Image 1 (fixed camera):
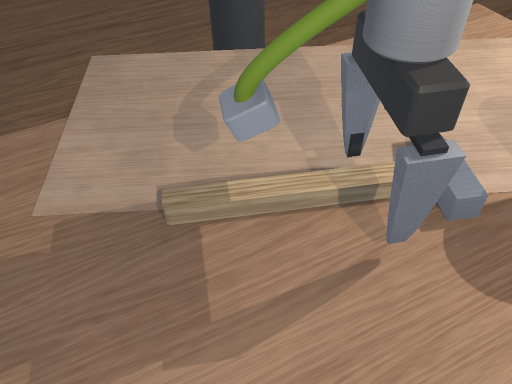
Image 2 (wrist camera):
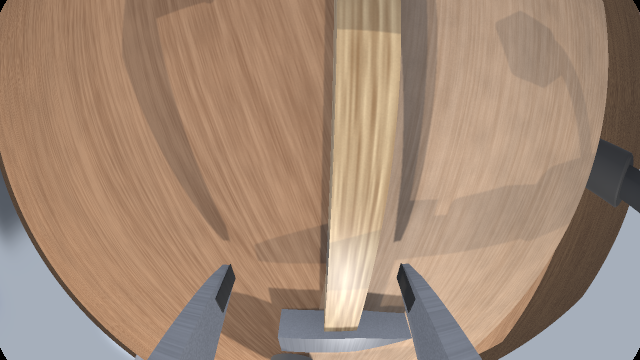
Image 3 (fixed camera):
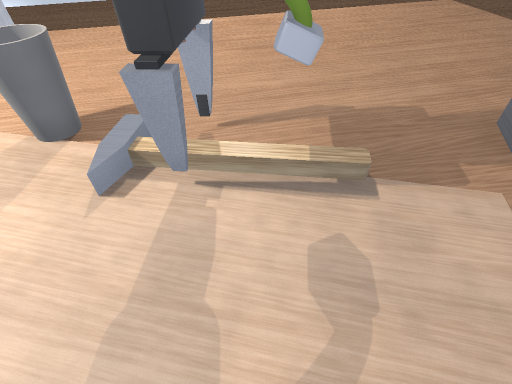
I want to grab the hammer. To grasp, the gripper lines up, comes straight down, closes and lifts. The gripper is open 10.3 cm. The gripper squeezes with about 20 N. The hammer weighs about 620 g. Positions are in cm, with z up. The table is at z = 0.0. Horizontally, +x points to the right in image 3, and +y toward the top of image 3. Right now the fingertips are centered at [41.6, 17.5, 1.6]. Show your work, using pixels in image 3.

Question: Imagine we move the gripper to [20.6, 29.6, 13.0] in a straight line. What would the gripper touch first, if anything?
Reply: Path of the gripper's tip: [194, 139] to [12, 1]
Height above the table: 1.6 cm to 13.0 cm
After 18.0 cm, a finger hits the cup at [21, 40].
Answer: The cup
